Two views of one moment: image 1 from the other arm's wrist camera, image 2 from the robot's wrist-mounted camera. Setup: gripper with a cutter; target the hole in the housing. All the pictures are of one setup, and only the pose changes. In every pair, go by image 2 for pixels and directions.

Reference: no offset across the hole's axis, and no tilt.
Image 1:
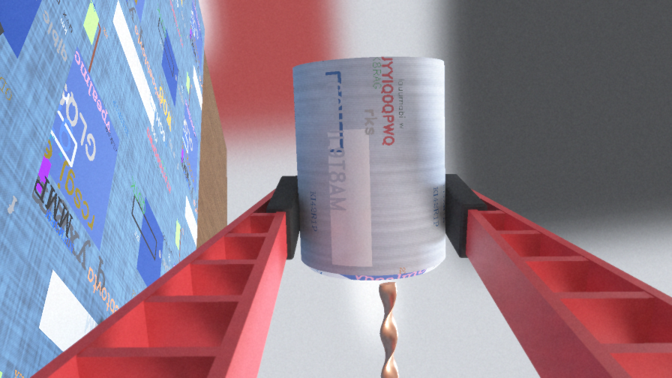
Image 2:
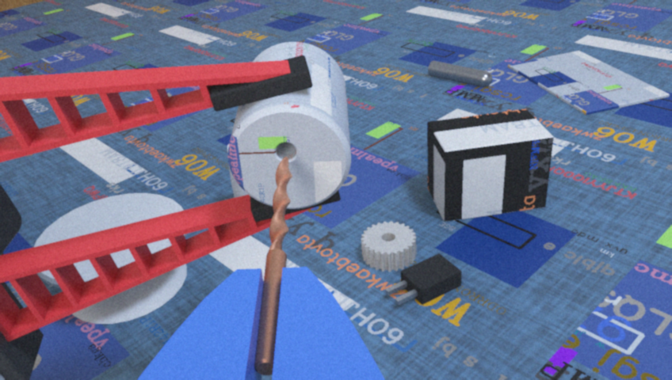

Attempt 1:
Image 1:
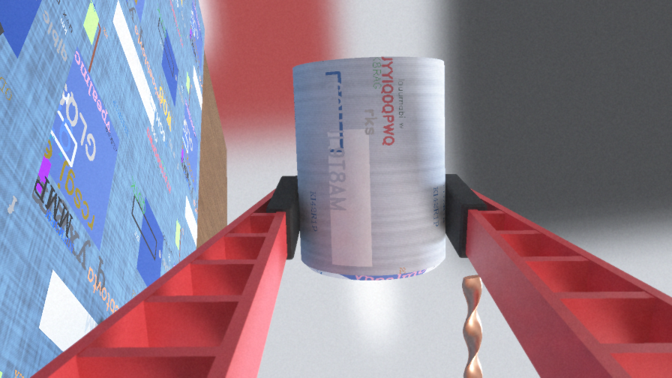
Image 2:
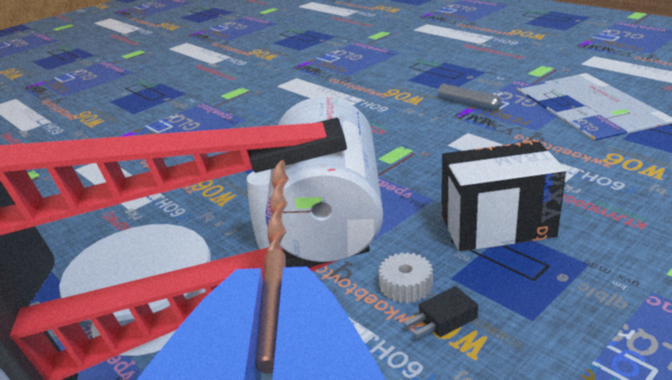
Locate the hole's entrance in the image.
(321, 211)

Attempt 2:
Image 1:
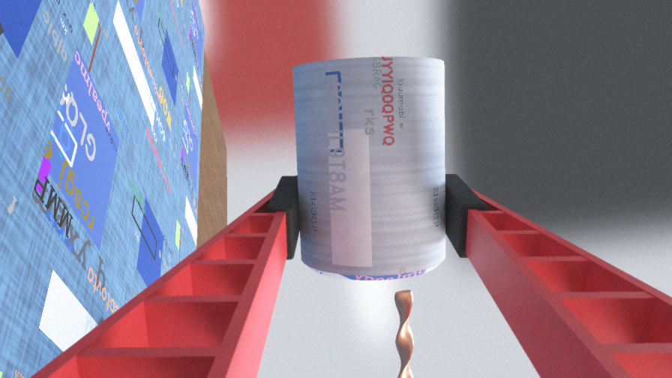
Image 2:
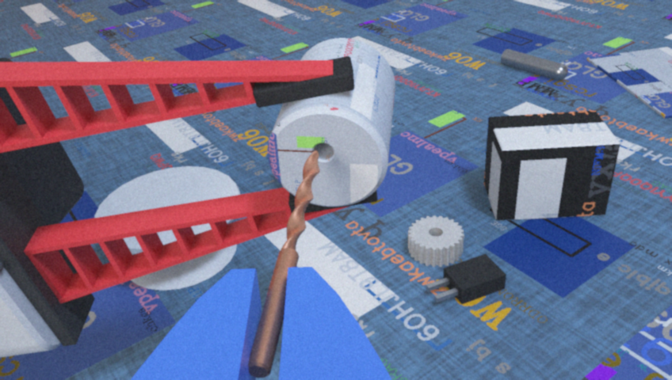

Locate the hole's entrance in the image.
(323, 152)

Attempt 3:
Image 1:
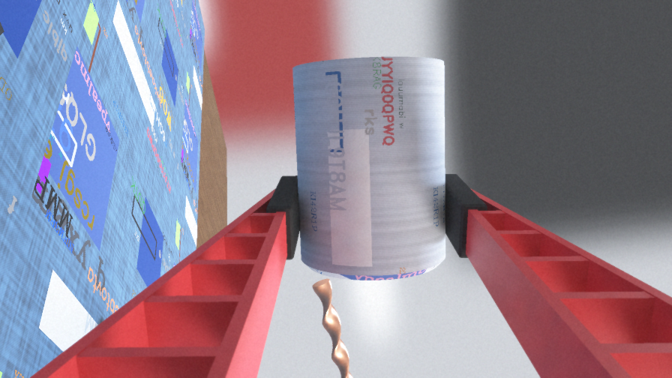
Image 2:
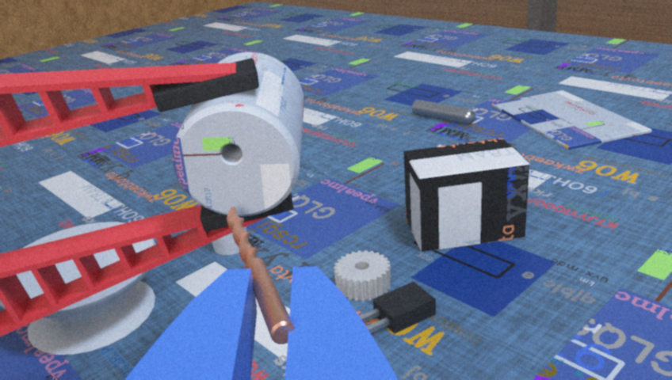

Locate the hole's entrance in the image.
(231, 154)

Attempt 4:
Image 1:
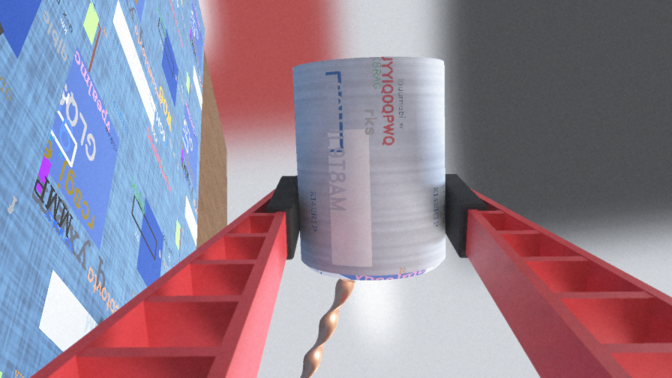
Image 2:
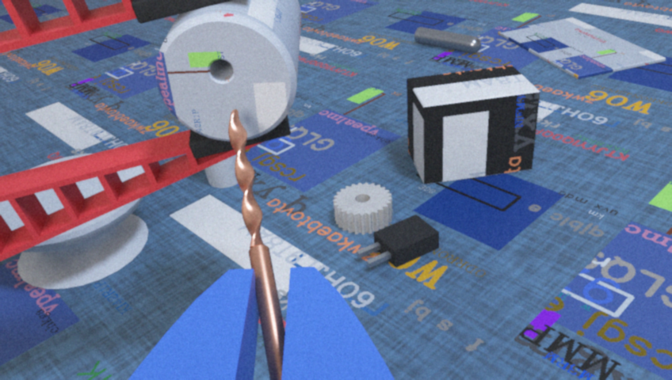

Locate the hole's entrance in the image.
(221, 71)
